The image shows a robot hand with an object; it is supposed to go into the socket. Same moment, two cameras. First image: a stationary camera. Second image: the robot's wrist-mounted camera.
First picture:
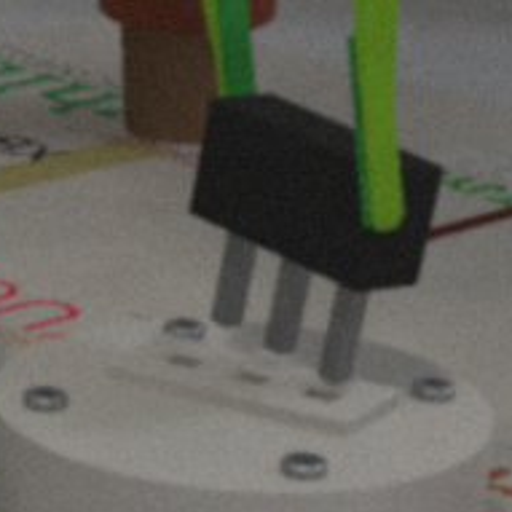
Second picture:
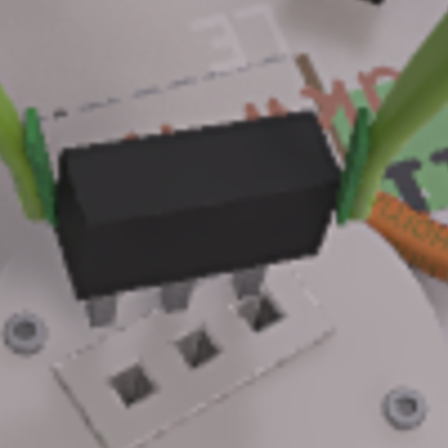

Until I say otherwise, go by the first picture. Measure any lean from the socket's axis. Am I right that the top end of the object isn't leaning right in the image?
No
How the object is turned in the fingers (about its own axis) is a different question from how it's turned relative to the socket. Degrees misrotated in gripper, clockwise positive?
-17°
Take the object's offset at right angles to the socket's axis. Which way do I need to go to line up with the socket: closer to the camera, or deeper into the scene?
Closer to the camera.
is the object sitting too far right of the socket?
yes
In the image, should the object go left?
Yes
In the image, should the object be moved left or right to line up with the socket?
Left
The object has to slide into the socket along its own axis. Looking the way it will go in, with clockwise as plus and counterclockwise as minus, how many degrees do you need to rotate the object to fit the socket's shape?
-17°
